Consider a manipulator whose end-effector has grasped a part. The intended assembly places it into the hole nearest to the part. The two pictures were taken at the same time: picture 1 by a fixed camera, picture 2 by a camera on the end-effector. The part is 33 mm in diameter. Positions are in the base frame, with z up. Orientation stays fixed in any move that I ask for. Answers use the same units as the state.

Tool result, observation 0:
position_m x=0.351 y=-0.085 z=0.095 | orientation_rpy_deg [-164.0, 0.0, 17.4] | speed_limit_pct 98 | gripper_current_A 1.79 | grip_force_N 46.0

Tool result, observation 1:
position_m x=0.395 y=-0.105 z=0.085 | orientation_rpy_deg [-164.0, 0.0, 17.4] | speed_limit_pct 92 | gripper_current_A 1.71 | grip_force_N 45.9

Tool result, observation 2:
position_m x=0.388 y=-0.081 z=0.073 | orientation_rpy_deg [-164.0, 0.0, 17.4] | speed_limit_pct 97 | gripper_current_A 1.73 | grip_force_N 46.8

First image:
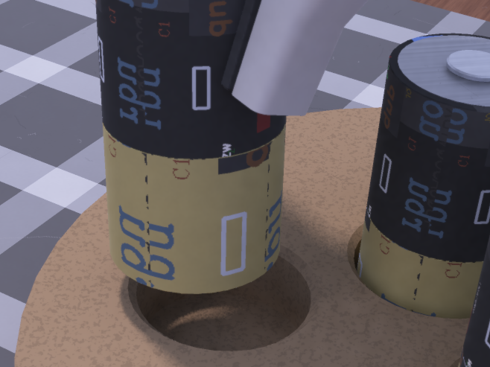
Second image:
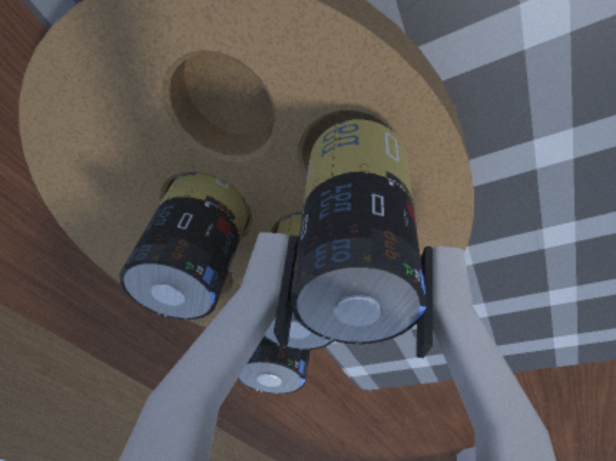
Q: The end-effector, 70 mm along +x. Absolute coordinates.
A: x=0.458 y=-0.081 z=0.073

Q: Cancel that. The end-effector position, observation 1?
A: x=0.395 y=-0.105 z=0.085

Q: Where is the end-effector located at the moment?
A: x=0.388 y=-0.081 z=0.073

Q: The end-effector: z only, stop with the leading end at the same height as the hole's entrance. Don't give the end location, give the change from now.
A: x=0.000 y=0.000 z=-0.010
